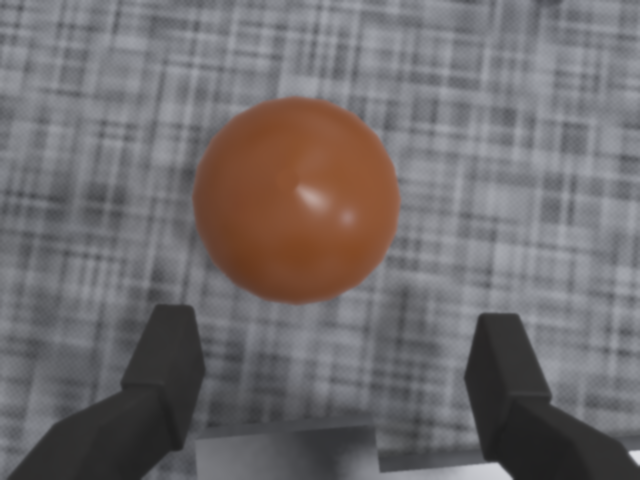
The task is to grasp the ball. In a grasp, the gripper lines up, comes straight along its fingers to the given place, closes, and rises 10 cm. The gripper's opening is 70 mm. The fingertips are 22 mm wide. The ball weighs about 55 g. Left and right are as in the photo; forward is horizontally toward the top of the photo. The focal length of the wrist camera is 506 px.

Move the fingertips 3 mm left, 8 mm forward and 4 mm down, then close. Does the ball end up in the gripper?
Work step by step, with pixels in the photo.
Open fingertips: (192, 308) and (452, 315)
Their height above the table: 28 mm
Way in: clear.
The fingers overlap it by 6 mm from their tips.
They only catch its edge, so the first finger pushes it aside.
Answer: No.

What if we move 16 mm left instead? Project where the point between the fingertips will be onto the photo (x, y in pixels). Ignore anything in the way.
(274, 343)

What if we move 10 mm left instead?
(296, 343)

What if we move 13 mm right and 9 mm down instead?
(379, 340)

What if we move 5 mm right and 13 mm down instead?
(352, 338)

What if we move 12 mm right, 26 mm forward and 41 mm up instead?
(396, 226)
